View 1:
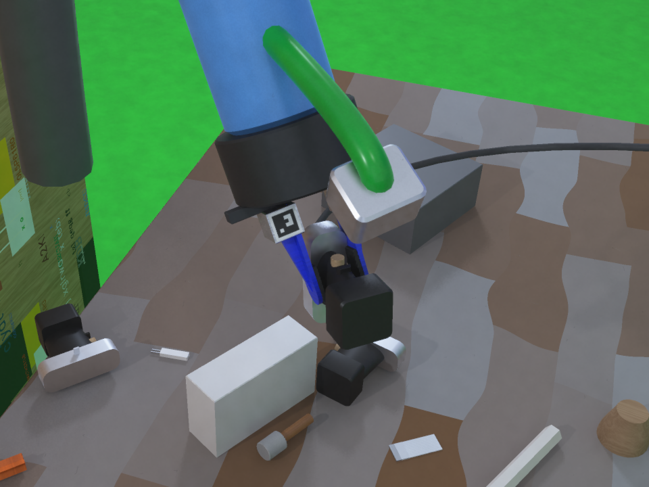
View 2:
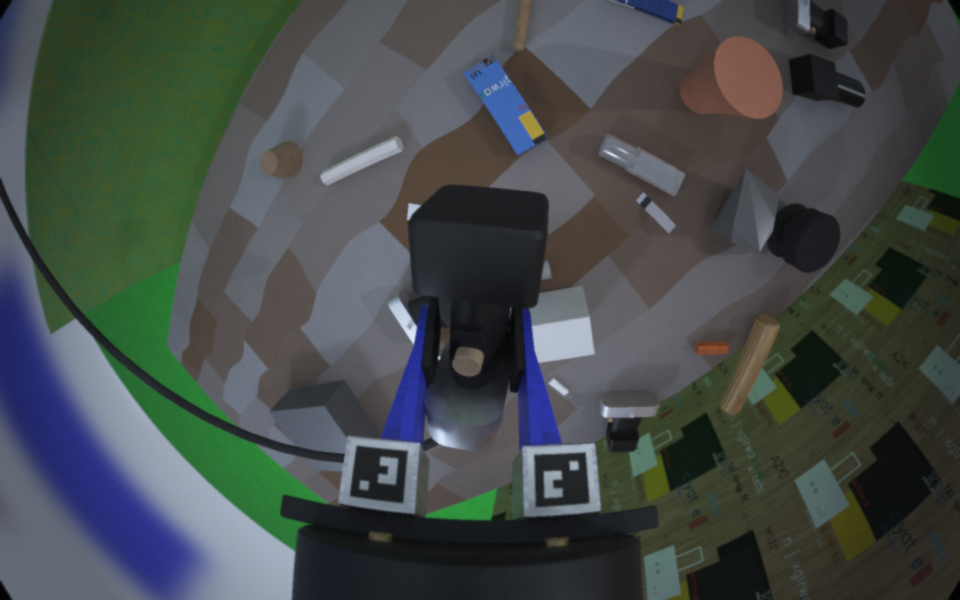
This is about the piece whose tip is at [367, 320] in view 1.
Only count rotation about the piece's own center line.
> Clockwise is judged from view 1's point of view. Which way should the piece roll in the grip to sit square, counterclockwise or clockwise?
Counterclockwise

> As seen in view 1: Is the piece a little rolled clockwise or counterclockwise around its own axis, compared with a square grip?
Clockwise
